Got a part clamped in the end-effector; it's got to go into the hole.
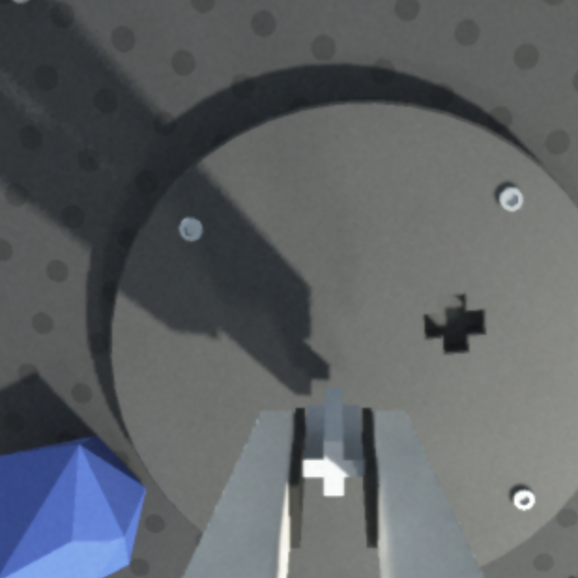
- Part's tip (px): [333, 412]
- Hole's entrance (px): [454, 324]
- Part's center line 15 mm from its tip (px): [333, 444]
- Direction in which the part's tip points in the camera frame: [0.00, -0.34, 0.94]
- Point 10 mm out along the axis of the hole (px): [457, 339]
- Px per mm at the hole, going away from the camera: 5.2
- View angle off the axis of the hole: 16.5°
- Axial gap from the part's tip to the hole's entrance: 8 mm
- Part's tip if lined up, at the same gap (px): [456, 336]
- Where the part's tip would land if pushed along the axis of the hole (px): [335, 398]
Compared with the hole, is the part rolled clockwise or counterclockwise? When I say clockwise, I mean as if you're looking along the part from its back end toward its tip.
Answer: Clockwise
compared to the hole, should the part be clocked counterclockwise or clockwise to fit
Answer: counterclockwise
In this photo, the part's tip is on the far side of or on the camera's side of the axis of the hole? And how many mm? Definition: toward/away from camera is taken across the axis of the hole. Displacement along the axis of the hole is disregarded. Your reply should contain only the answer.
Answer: 14 mm to the far side
